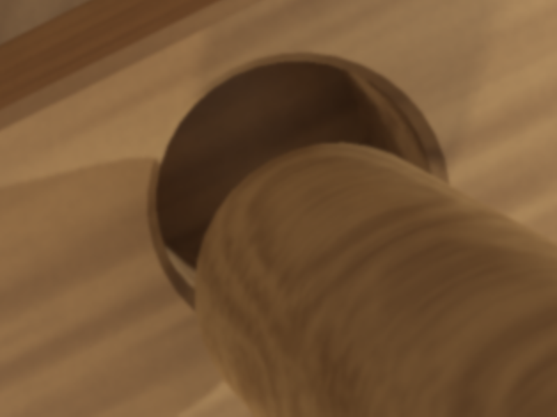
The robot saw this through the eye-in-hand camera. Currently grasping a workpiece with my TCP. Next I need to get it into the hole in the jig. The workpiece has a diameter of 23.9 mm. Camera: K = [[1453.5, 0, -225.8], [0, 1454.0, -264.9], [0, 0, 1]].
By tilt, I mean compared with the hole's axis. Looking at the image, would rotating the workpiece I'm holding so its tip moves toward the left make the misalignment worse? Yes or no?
Yes
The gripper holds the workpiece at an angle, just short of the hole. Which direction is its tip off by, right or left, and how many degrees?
Left, 2.6 degrees
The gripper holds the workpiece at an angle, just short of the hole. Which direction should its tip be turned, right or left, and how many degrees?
Right, 2.6 degrees
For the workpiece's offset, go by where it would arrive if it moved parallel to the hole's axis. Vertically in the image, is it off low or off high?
Low
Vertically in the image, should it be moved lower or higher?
Higher
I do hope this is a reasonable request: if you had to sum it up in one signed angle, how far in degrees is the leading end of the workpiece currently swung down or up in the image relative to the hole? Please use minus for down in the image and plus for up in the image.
-4.8°
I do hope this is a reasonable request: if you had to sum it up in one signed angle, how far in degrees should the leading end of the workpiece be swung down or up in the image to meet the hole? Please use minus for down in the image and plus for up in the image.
+4.8°
